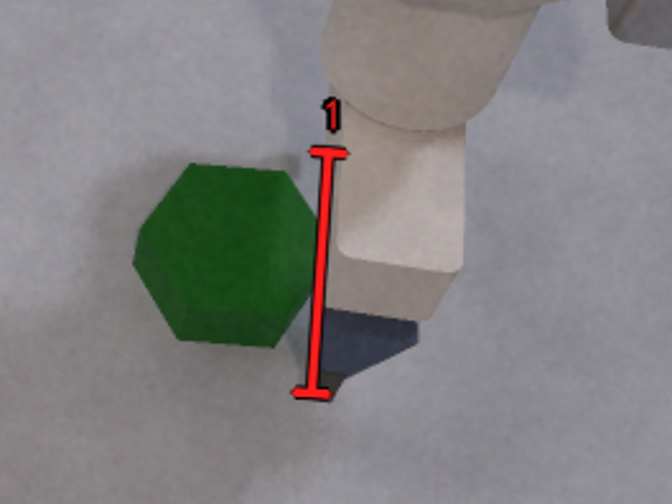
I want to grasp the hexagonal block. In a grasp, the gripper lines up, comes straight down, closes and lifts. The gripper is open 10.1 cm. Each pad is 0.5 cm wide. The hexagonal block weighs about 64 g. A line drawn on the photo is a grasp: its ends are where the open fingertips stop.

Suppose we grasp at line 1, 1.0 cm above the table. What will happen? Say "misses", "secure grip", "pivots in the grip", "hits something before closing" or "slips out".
slips out
